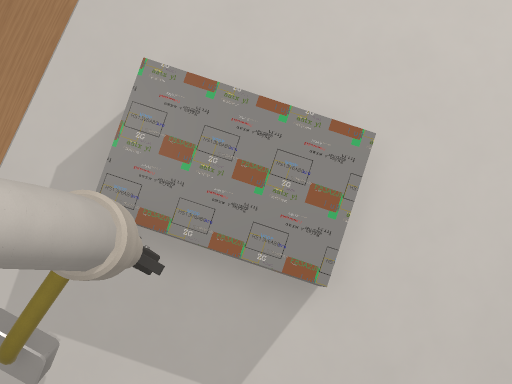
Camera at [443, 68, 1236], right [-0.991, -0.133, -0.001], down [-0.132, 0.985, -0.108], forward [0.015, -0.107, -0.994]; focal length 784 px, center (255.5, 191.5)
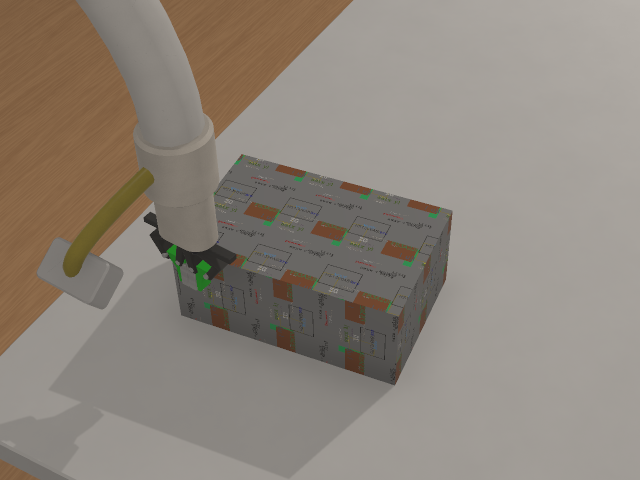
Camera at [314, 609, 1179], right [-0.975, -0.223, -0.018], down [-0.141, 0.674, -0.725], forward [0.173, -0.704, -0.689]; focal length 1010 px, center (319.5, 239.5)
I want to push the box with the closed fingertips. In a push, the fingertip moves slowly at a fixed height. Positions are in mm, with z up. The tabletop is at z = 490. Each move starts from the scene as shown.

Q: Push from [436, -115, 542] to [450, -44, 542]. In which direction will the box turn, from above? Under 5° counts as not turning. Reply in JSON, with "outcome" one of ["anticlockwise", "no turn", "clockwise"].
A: {"outcome": "clockwise"}

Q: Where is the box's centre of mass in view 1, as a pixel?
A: [235, 177]

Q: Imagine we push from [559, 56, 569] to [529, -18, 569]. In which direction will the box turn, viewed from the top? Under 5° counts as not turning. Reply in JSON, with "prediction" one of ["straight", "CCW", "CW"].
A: {"prediction": "CW"}

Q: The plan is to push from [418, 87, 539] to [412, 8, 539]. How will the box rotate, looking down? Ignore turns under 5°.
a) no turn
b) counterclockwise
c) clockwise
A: b
